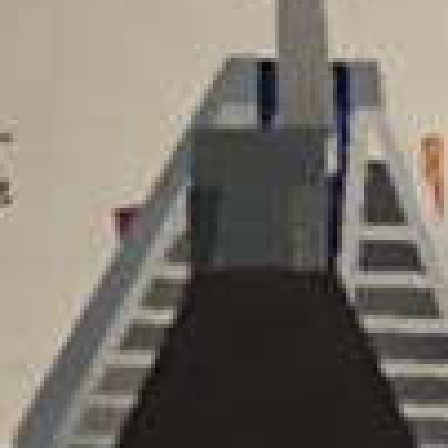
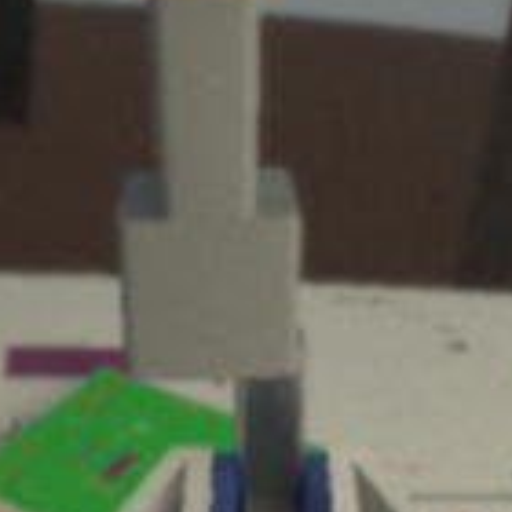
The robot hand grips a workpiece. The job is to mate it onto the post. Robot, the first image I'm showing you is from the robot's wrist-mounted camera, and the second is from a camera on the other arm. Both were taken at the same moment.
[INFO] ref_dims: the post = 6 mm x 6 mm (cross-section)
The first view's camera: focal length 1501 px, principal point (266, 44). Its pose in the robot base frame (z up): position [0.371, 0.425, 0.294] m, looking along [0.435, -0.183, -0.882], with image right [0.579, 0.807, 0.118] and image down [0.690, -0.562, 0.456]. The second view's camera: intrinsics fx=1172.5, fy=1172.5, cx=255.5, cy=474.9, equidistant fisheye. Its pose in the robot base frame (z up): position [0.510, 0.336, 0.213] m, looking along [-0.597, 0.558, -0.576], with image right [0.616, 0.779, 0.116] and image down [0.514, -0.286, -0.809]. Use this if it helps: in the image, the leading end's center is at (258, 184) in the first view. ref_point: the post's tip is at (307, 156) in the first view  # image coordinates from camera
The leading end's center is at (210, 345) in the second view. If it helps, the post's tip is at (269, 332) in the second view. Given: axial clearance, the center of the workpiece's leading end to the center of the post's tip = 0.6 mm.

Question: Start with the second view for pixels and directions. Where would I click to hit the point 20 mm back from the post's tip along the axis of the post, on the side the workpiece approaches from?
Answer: (269, 99)

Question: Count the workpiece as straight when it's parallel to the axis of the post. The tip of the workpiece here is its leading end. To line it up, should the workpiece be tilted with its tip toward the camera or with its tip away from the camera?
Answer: Tilt it 4° with its tip away from the camera.

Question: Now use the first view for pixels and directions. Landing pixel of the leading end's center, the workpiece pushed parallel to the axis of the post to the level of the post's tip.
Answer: (258, 182)

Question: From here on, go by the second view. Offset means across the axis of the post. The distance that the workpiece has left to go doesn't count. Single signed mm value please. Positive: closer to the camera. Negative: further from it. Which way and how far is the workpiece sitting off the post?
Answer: 3

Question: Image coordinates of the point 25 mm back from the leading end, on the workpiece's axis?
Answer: (203, 34)

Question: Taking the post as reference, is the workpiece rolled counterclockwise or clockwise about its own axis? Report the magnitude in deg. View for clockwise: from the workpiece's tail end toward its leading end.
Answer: 0°

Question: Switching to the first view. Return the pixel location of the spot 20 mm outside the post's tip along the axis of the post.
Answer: (312, 269)

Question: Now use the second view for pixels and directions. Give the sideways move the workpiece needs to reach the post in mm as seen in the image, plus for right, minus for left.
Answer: +5 mm

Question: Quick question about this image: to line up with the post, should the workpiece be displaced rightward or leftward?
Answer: It should be displaced rightward.

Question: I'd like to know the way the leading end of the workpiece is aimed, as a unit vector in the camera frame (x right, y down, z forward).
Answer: [0.01, 0.86, 0.51]

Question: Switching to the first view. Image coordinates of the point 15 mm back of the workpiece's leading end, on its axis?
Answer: (258, 260)

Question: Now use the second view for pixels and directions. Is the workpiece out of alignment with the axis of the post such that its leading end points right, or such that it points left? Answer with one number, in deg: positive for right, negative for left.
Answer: 0

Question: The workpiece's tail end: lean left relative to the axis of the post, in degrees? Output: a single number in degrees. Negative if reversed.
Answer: 0

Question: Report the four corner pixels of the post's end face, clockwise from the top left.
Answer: (242, 321), (292, 320), (296, 343), (244, 345)

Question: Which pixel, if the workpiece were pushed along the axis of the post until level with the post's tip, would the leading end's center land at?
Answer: (211, 351)

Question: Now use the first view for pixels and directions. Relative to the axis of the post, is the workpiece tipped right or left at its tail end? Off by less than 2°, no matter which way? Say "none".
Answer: none
